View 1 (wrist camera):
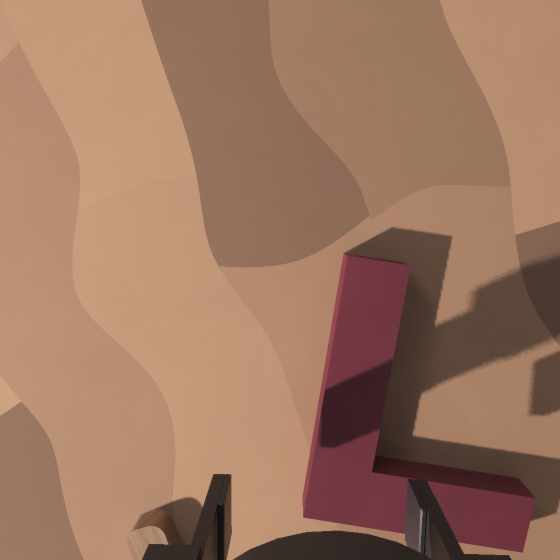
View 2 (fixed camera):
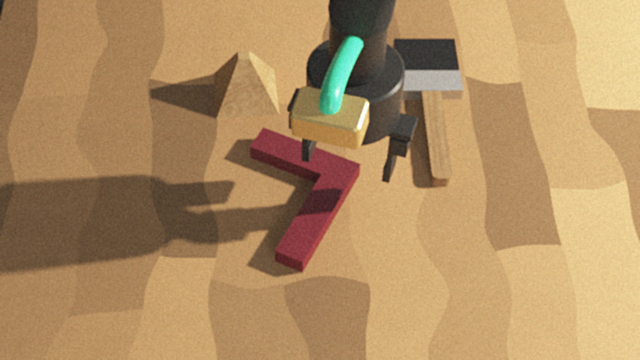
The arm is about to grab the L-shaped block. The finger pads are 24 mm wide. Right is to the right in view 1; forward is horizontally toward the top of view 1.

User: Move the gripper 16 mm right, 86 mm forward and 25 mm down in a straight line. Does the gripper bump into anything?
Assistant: No
